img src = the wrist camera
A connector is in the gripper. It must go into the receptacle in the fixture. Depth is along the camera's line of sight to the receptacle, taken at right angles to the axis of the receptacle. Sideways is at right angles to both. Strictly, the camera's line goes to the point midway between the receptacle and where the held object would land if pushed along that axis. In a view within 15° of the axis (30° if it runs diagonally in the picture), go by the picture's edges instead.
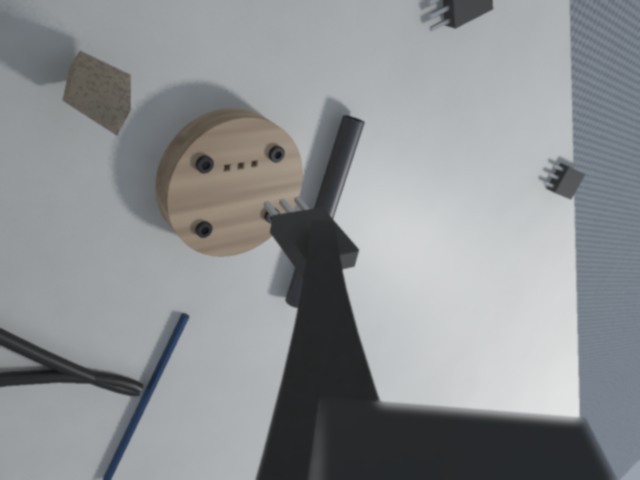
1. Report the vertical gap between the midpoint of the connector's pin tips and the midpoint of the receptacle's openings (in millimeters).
29.1 mm

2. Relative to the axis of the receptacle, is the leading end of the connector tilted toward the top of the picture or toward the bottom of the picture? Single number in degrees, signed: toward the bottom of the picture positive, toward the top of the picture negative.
-9

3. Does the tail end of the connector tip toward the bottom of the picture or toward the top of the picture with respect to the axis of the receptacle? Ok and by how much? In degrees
down, 9 deg

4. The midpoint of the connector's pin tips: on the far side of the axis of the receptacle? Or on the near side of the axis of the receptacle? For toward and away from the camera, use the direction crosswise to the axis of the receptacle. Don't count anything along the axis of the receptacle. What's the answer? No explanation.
near side

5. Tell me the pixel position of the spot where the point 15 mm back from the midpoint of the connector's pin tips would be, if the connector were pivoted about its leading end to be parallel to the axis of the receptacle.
(309, 223)

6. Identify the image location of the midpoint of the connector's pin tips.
(281, 201)

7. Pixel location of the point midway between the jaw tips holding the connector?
(320, 242)

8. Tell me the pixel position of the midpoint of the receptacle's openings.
(240, 165)

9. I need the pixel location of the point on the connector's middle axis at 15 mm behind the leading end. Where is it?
(305, 230)
